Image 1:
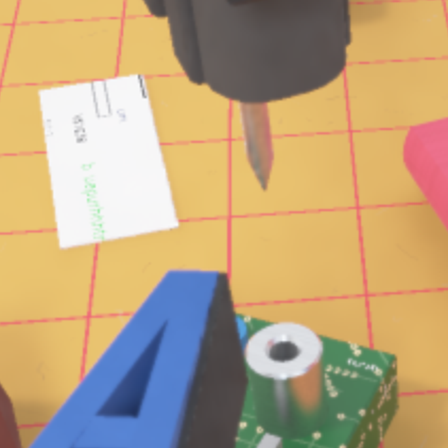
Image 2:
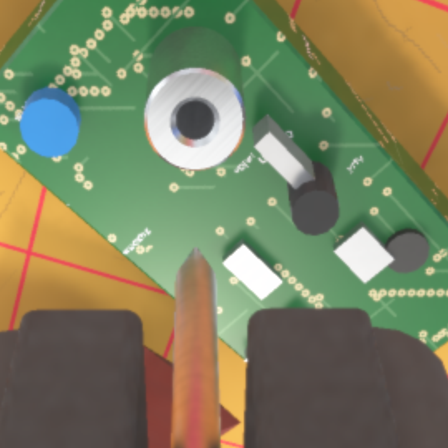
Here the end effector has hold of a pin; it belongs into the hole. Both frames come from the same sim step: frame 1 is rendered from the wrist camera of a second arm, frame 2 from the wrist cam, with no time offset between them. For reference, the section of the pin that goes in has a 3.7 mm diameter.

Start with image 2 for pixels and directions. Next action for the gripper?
It's lined up and straight, so push it straight in.
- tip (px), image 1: (264, 189)
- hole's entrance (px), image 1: (283, 348)
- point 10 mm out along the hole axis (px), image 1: (277, 301)
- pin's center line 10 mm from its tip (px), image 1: (256, 129)
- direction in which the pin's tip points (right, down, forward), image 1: [0.00, 0.69, 0.73]
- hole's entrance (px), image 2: (195, 122)
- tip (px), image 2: (195, 249)
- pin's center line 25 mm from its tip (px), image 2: (195, 410)
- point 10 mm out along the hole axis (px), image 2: (195, 159)
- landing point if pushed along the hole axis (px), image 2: (195, 119)
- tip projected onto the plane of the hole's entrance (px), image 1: (285, 347)
